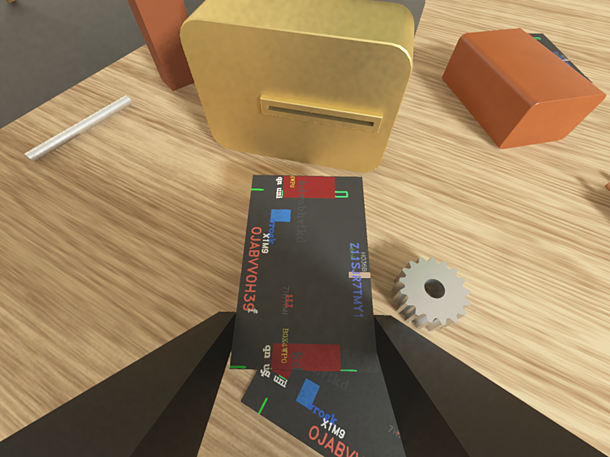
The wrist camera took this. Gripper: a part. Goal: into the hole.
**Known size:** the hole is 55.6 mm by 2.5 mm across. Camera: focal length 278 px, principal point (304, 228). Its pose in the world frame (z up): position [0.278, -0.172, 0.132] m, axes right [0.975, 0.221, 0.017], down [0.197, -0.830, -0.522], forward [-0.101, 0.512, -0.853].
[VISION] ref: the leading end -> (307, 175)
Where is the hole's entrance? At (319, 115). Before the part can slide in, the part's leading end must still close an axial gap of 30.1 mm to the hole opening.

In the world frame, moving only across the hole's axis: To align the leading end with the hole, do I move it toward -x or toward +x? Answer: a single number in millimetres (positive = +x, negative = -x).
-0.8
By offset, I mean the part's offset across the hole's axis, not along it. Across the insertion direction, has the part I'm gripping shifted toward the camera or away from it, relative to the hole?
It has shifted away from the camera.
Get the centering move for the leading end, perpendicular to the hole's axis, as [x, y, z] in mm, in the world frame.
[-0.8, 0.0, 12.7]
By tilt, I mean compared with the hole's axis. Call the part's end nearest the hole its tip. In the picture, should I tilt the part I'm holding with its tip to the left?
No
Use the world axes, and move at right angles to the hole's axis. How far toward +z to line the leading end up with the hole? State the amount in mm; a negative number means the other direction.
12.7
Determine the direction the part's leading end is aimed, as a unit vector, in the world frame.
[-0.20, 0.97, 0.11]
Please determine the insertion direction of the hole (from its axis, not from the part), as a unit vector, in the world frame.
[0.00, 1.00, 0.00]
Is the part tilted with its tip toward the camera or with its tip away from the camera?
It's tilted 4.2° with its tip toward the camera.
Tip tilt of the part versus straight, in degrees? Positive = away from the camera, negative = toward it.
-4.2°
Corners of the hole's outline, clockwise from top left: (266, 105), (374, 122), (373, 126), (267, 109)
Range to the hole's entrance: 15.4 cm
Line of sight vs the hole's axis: 37.2°
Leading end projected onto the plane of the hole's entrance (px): (319, 135)
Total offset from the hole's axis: 12.7 mm
